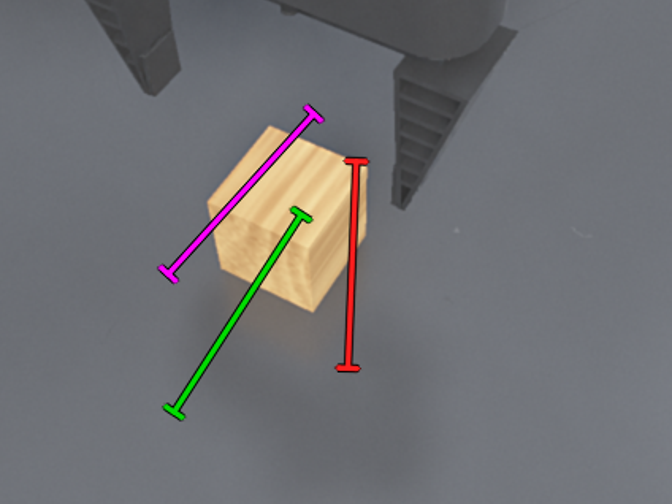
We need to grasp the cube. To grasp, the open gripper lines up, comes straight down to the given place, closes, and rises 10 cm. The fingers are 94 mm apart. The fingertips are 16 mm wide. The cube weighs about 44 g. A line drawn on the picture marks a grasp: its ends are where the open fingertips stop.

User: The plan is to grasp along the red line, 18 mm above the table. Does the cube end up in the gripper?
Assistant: No.
